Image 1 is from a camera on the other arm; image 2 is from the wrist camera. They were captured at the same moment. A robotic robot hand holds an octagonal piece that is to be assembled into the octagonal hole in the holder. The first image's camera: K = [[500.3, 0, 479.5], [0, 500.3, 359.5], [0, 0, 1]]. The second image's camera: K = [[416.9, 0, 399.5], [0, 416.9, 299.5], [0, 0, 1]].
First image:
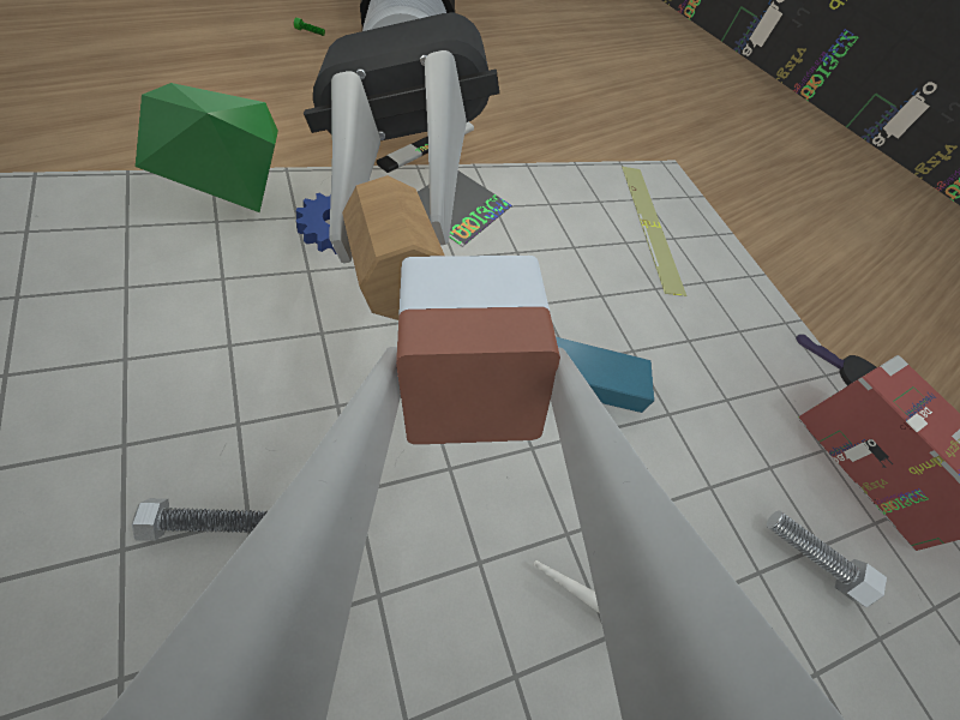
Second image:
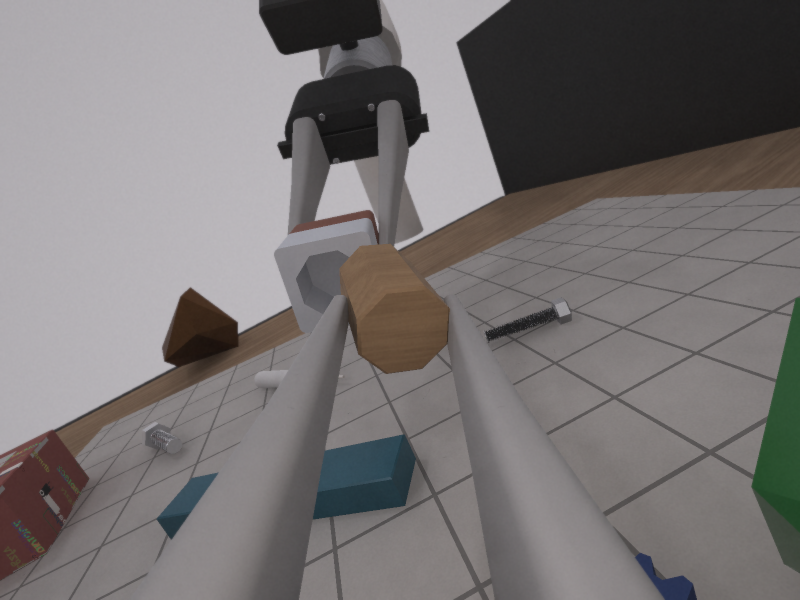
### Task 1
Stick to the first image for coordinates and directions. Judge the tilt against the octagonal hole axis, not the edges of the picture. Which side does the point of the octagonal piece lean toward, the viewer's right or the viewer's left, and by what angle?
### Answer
The viewer's right, 13.3°

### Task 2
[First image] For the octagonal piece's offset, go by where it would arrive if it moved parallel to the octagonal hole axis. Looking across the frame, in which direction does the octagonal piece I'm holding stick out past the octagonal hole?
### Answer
To the left.

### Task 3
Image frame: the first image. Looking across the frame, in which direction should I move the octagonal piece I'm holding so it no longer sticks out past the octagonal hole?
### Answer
To the right.

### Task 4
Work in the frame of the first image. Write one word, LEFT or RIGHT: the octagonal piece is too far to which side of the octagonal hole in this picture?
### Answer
LEFT

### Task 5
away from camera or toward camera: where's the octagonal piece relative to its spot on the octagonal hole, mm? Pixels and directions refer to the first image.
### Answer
toward camera, 1.8 mm

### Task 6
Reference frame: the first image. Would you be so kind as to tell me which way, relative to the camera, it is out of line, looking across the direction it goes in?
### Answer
Toward the camera

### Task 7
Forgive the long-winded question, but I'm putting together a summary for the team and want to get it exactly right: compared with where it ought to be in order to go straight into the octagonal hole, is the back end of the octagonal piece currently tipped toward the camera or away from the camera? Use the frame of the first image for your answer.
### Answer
Away
